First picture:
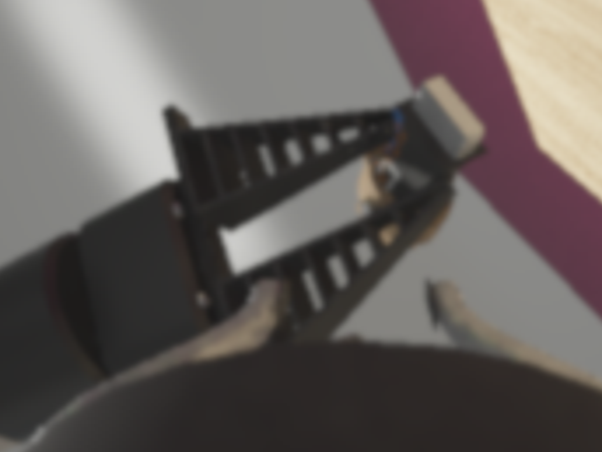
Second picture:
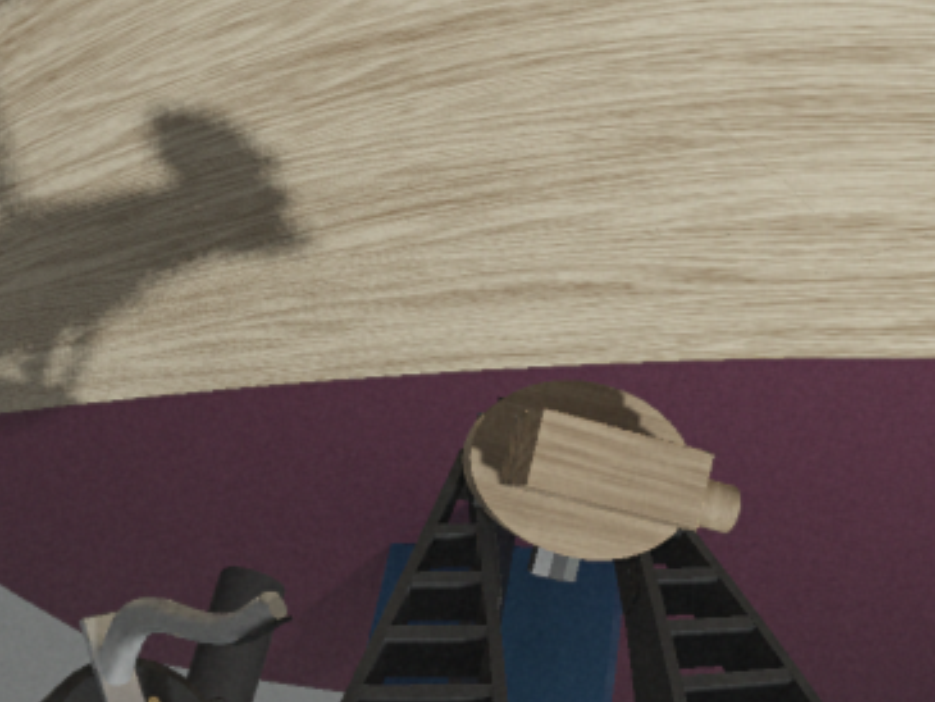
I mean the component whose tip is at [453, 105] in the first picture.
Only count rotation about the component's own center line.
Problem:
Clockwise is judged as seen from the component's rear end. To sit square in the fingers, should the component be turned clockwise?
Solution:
No
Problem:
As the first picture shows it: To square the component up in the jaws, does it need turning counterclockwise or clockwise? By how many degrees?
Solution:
Clockwise, 13°
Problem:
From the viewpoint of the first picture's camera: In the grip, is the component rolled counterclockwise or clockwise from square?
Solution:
Counterclockwise
